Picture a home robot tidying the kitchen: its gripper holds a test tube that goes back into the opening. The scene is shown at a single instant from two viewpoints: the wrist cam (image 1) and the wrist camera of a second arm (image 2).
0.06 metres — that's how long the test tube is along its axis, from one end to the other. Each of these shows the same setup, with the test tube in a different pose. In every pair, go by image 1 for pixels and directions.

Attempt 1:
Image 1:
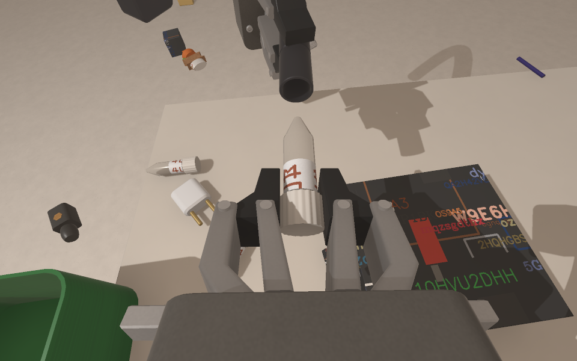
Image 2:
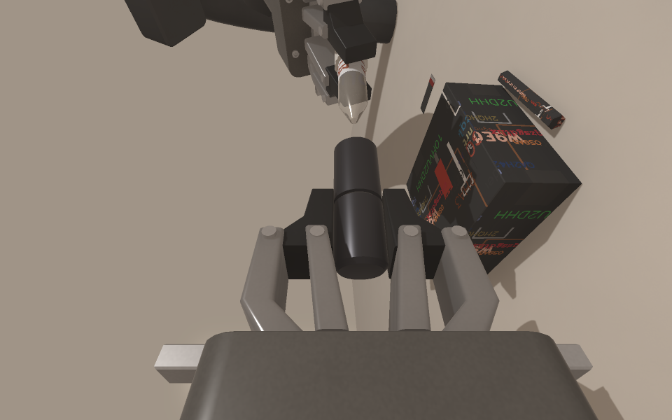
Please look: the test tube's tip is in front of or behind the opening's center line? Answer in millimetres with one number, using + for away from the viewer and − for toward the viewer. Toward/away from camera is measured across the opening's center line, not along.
0.0
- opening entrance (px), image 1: [296, 90]
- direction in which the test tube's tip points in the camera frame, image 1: [-0.01, -0.89, 0.46]
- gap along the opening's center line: 20.3 mm

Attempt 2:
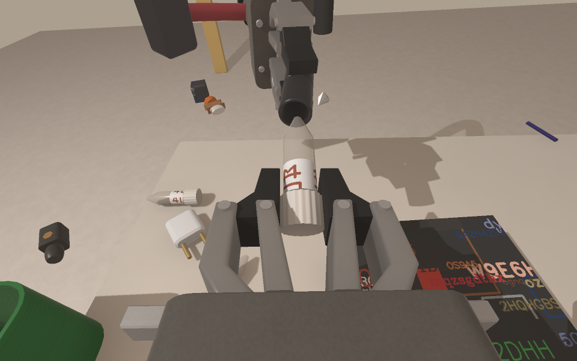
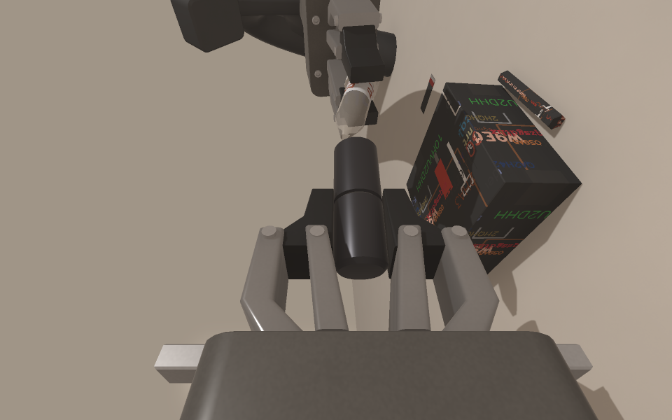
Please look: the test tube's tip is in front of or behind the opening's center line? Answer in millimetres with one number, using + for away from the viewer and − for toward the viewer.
-4.8
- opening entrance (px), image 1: [295, 114]
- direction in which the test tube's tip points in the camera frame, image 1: [-0.01, -0.89, 0.46]
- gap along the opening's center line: 10.7 mm
